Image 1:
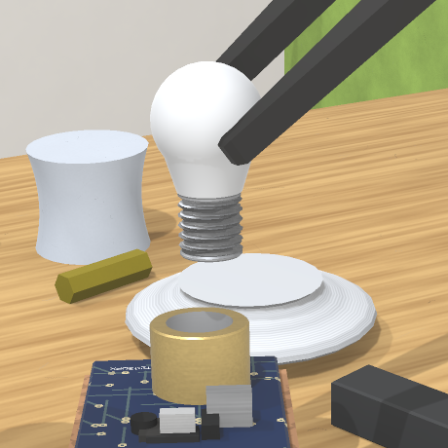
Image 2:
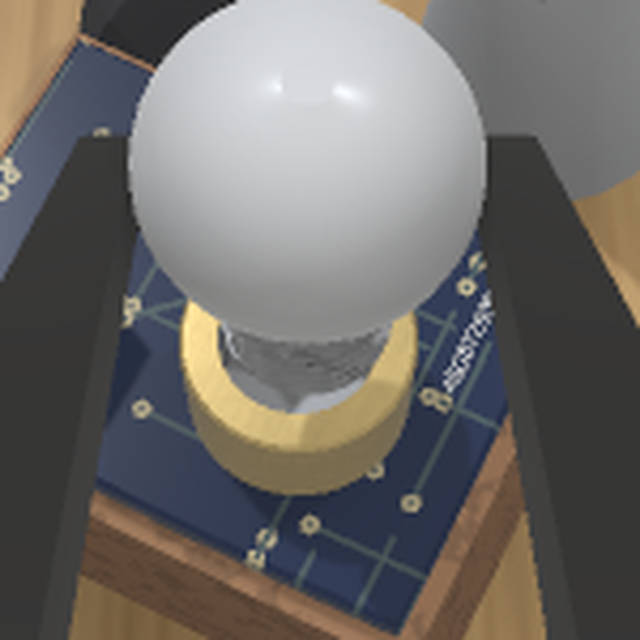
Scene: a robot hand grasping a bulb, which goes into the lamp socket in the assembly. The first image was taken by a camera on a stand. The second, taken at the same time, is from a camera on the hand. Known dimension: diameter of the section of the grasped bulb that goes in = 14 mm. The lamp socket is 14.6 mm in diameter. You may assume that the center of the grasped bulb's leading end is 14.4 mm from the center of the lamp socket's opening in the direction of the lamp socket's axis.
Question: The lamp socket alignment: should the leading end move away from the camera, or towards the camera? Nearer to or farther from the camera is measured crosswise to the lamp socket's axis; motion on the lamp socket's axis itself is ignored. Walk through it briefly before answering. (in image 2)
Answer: Image 2: leading end at (307, 319), lamp socket at (298, 337)
Image 1: leading end at (211, 254), lamp socket at (199, 321)
Let g be the gap along the axis, d the offset away from image 2's camera, and s the offset to the right in image 2
s ≈ 0.8 mm
In image 2 it looks 1.4 mm out along the axis: 0.35 g + 0.94 d - 0.01 s = 1.4
In image 1 it looks 14.4 mm out along the axis: 0.95 g - 0.14 d + 0.28 s = 14.4
Solving: g = 14.4 mm, d = -3.8 mm
So: away

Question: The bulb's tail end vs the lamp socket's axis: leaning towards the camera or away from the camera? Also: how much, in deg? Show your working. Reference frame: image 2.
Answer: Leading end at (307, 319)
30 mm back along its center line: (307, 160)
If it were straight, that would be at (307, 160)
The difference has a component of 0.0 px away from the camera
At about 13.39 px/mm, that's 0.0 / 13.39 = 0.0 mm
Its tail end leans asin(0.0 / 30) = 0° that way
So: 0 degrees
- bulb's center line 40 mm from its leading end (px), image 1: (206, 67)
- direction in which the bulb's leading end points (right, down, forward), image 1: [0.02, 0.96, 0.29]
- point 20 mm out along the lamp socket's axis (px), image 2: (297, 251)
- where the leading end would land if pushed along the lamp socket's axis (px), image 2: (307, 376)
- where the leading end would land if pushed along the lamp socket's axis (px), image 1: (213, 317)

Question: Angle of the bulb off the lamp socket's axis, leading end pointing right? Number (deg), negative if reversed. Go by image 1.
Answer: 0
